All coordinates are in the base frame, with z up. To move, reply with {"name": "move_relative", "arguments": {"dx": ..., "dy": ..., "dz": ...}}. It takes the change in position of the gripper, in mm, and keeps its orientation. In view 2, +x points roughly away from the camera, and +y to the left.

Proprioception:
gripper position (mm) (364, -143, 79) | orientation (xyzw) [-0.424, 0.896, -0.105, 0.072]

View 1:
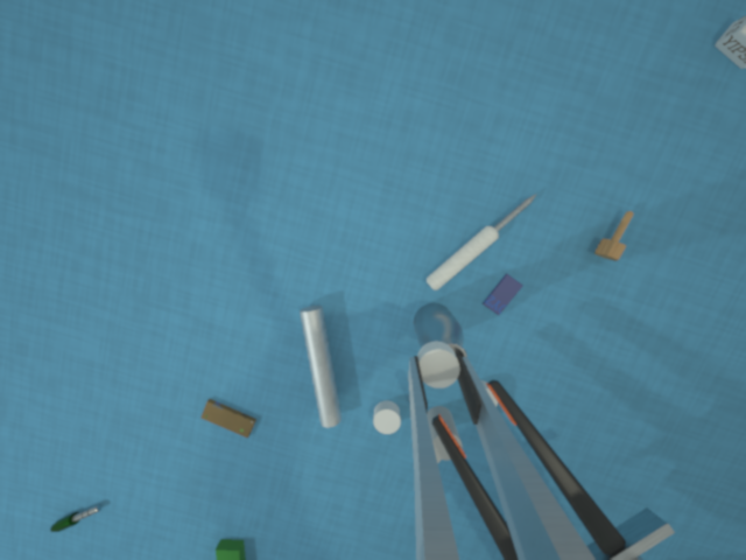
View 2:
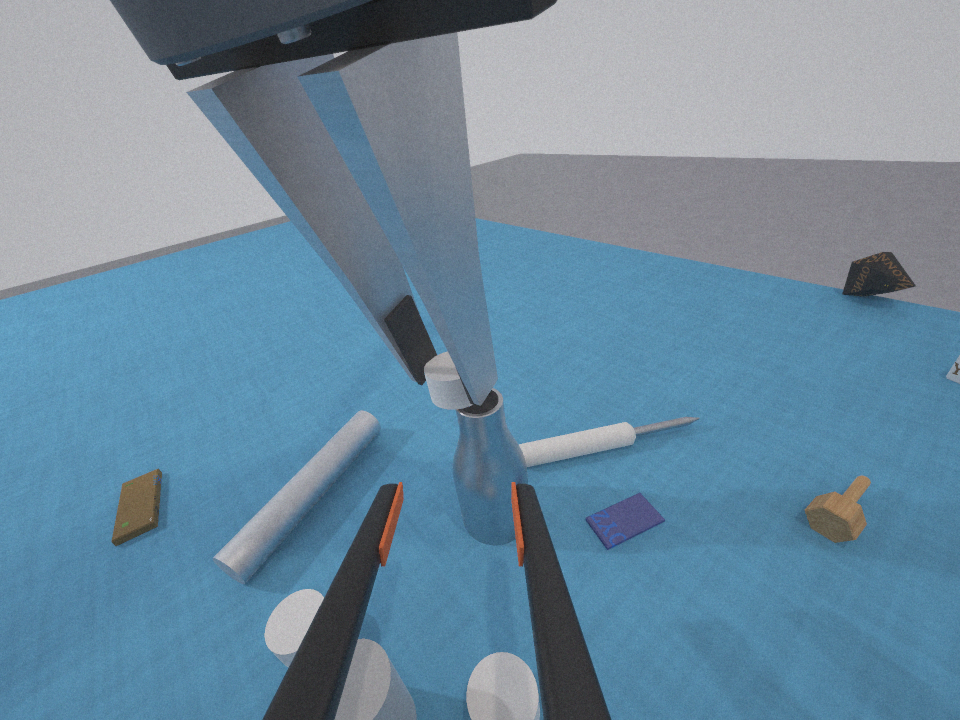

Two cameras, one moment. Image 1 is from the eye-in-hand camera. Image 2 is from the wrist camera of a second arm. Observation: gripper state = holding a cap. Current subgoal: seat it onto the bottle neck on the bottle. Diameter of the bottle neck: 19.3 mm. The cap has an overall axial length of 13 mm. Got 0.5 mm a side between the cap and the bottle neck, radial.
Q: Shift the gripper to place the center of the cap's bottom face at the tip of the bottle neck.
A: {"name": "move_relative", "arguments": {"dx": -6, "dy": -7, "dz": -1}}
